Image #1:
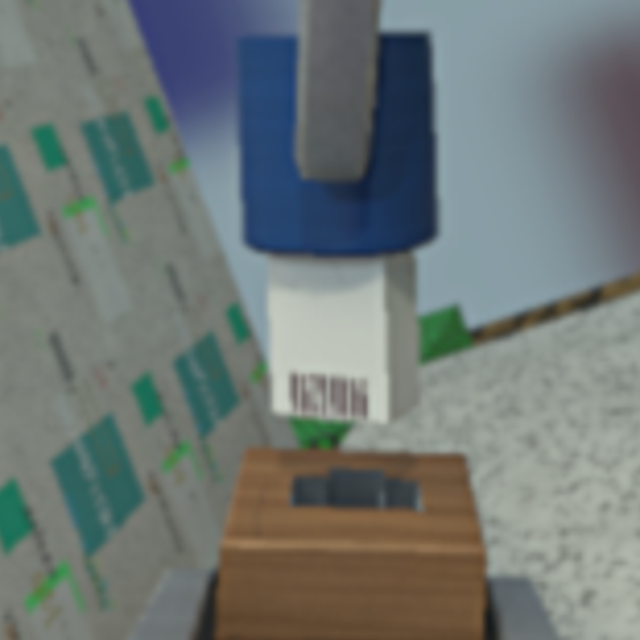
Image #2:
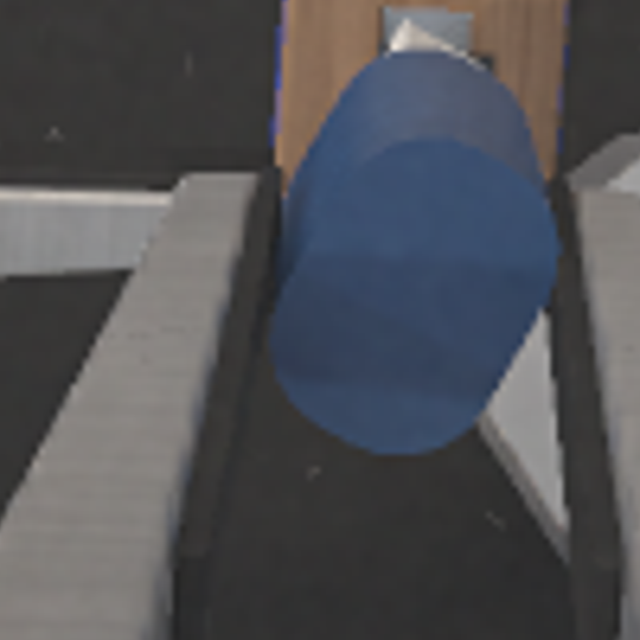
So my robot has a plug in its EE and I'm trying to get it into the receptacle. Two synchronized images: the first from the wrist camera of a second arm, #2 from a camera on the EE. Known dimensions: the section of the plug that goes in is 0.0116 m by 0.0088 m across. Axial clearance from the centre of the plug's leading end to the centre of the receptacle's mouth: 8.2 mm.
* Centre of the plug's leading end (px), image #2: (401, 111)
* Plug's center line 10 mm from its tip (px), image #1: (343, 299)
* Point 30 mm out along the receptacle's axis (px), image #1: (373, 168)
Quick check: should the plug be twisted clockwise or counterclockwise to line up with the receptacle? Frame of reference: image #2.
counterclockwise
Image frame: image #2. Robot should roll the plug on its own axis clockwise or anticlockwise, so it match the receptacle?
anticlockwise
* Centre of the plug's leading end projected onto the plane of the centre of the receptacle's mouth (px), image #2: (405, 70)
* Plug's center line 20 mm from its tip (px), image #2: (409, 208)
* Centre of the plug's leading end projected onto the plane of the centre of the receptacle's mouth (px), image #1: (342, 498)
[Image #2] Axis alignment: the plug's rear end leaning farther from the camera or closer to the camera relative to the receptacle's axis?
Closer
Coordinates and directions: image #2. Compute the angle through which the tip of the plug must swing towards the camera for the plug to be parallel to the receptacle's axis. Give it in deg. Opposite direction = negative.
5.0
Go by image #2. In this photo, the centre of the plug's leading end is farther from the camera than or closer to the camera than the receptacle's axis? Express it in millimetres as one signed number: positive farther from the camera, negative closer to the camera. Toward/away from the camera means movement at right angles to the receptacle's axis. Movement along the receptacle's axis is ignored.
-1
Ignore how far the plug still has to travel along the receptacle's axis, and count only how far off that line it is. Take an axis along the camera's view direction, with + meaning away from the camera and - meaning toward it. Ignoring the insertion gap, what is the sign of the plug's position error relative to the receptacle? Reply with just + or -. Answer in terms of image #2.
-
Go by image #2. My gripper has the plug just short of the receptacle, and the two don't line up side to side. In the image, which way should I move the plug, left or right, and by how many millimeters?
Right, 1 mm
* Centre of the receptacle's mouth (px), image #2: (421, 86)
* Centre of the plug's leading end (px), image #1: (347, 409)
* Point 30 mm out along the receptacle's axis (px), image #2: (411, 268)
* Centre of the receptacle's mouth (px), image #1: (355, 492)
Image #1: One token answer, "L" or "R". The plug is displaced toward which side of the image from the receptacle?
L
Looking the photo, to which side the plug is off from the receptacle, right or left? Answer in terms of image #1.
Left
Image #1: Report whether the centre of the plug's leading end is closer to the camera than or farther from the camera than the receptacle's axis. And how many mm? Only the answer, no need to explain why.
1 mm closer
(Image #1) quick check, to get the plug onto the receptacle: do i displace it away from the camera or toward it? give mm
away from the camera, 1 mm
